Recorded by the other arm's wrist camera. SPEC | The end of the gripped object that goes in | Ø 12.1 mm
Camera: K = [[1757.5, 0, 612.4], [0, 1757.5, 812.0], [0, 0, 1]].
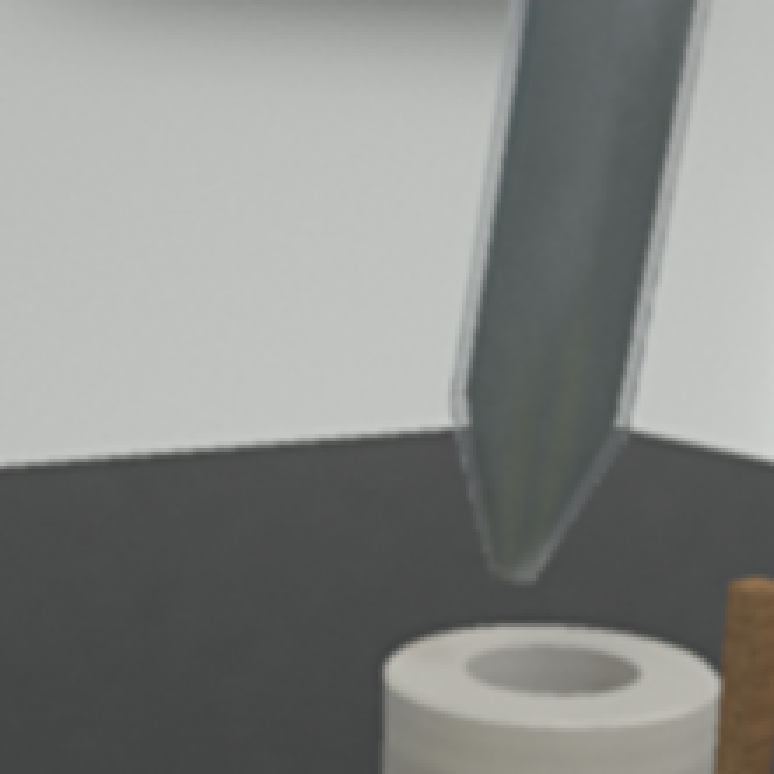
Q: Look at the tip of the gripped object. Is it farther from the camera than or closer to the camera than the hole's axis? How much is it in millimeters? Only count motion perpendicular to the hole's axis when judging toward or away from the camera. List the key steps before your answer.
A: Leading end at [511, 577], hole at [553, 669]
Gap along the axis ≈ 7.5 mm
Pushed straight in, it lands at [507, 682]
Its miss has a component of 14.6 px closer to the camera
Scale that way ≈ 4.06 px/mm
Offset = 14.6 / 4.06 = 3.6 mm
Final answer: Closer, 3.6 mm
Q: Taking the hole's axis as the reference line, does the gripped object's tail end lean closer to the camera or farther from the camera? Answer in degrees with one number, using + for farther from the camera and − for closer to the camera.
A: 1
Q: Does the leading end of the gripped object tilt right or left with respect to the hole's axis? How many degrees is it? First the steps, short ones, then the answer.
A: Leading end at [511, 577]
30 mm back along its center line: [592, 114]
If it were straight, that would be at [525, 105]
The difference has a component of 66.8 px right
At about 16.01 px/mm, that's 66.8 / 16.01 = 4.2 mm
Its tail end leans asin(4.2 / 30) = 8° that way, so its leading end points left
Final answer: Left, 8°
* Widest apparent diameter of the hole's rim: 177 px
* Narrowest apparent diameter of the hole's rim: 50 px
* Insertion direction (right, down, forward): [-0.05, 0.93, 0.36]
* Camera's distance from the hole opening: 12.7 cm
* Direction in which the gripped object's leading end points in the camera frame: [-0.19, 0.92, 0.33]
